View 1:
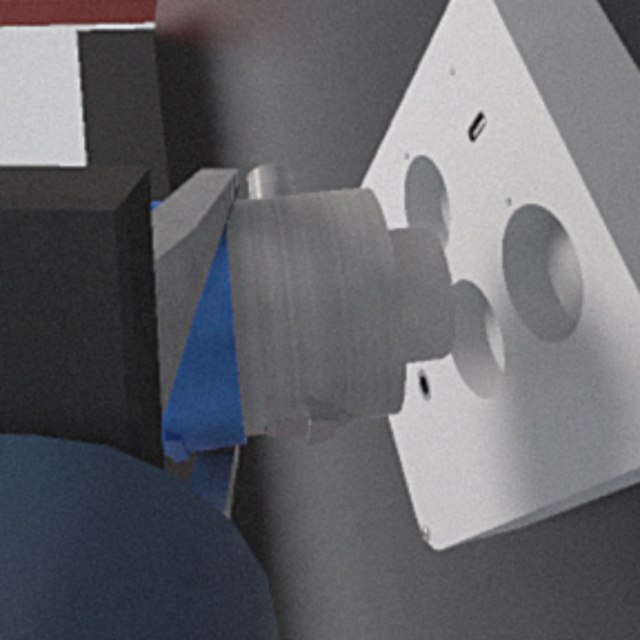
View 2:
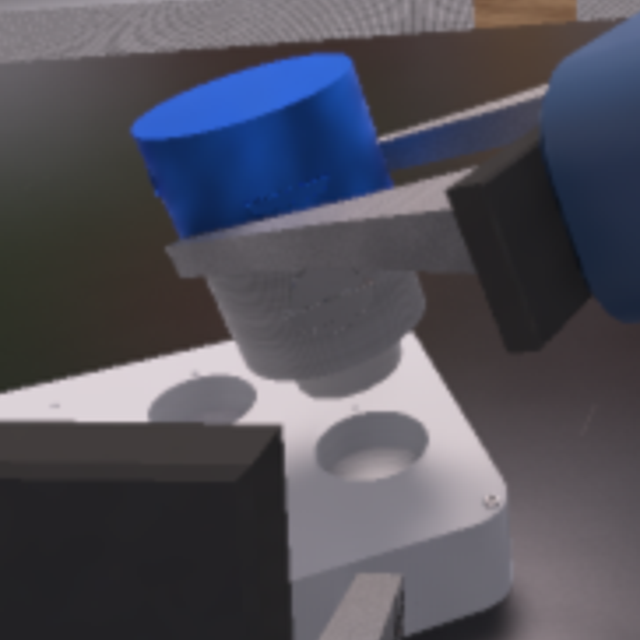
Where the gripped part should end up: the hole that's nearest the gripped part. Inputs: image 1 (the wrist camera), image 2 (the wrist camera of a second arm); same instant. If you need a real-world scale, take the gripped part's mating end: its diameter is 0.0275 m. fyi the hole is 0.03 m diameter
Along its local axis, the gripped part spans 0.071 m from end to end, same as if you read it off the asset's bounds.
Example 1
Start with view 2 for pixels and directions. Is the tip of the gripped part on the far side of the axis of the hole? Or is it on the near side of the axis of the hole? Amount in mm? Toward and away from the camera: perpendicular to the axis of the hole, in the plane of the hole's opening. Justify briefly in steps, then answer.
View 2: leading end at (351, 369), hole at (371, 443)
View 1: leading end at (436, 290), hole at (539, 272)
Let g be the gap along the axis, d the offset away from view 2's camera, and s the offset to the right in view 2
s ≈ -2.0 mm
In view 2 it looks 19.2 mm out along the axis: 0.8 g + 0.59 d = 19.2
In view 1 it looks 0.5 mm across the axis (down is positive): -0.98 d - 0.21 s = 0.5
Solving: g = 24.1 mm, d = -0.1 mm
Answer: 0.1 mm to the near side
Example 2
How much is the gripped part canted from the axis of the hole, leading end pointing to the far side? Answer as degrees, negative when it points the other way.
-4
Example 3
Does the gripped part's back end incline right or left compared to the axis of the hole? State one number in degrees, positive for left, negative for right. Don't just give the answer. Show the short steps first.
Leading end at (351, 369)
50 mm back along its center line: (278, 184)
If it were straight, that would be at (318, 181)
The difference has a component of 40.5 px left
At about 4.57 px/mm, that's 40.5 / 4.57 = 8.9 mm
Its back end leans asin(8.9 / 50) = 10° that way, so its leading end points right
Answer: 10
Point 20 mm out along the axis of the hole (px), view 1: (456, 285)
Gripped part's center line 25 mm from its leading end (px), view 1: (318, 304)
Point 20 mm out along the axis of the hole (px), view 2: (361, 380)
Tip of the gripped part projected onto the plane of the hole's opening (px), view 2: (364, 445)
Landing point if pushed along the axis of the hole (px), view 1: (534, 275)
